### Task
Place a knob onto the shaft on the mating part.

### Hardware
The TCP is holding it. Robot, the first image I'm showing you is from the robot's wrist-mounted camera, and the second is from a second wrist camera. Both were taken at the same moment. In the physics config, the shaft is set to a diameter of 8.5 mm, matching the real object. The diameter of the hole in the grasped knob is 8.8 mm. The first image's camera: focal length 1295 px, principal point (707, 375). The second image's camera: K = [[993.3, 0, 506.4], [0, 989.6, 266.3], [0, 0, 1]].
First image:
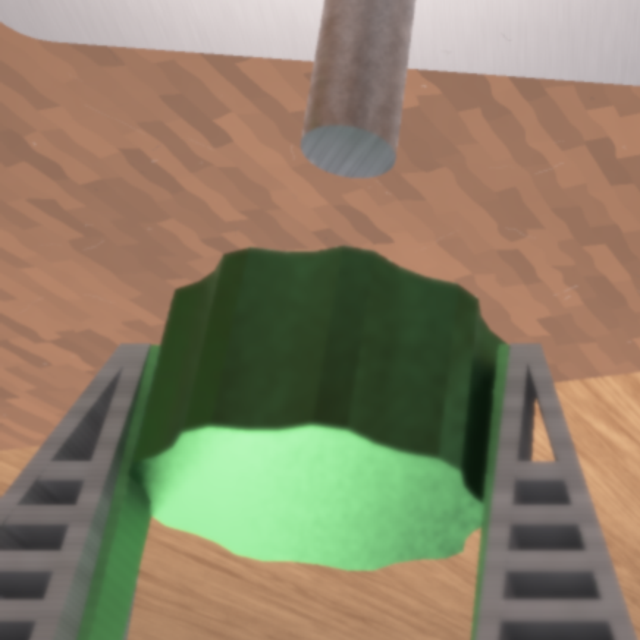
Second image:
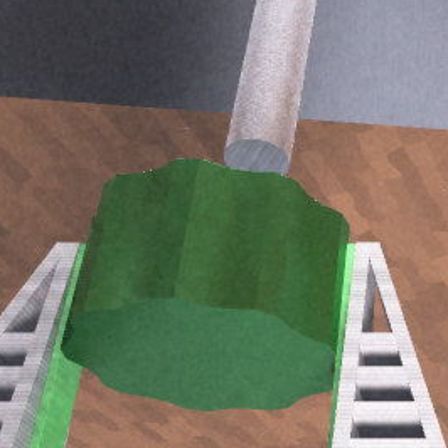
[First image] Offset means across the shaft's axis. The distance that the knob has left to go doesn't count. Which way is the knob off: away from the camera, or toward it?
away
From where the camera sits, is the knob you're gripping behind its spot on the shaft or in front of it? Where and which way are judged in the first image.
Behind
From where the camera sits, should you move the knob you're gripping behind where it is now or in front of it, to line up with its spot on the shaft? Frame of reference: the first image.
In front
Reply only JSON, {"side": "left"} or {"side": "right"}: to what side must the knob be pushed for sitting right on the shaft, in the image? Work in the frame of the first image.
{"side": "left"}
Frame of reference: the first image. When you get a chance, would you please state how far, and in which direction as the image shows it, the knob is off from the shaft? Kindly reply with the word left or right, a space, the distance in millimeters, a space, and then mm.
right 1.9 mm
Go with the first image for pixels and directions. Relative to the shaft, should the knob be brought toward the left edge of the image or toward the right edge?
It should be brought toward the left edge.
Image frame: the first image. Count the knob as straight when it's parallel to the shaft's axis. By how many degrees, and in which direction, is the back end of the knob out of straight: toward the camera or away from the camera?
5°, toward the camera
